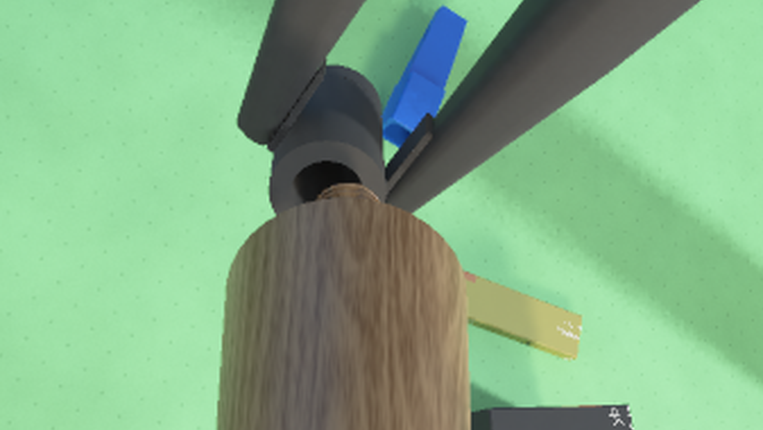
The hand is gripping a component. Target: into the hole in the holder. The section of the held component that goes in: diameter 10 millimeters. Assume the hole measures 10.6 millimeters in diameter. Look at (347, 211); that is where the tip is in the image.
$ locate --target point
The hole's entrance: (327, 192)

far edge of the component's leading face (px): (346, 240)
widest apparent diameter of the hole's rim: 73 px
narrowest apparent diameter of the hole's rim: 62 px
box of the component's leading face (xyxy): [313, 182, 381, 239]
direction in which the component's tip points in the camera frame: [0.02, -0.51, 0.86]
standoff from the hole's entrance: 6.5 mm
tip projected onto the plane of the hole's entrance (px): (347, 187)

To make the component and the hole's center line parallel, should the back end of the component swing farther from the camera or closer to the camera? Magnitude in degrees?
0°

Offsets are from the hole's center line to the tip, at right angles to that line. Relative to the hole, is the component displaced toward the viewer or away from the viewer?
Toward the viewer

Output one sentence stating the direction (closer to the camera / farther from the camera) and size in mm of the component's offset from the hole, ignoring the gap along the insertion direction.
The component is 0.9 mm closer to the camera.

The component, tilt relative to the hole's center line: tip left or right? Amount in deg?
0°
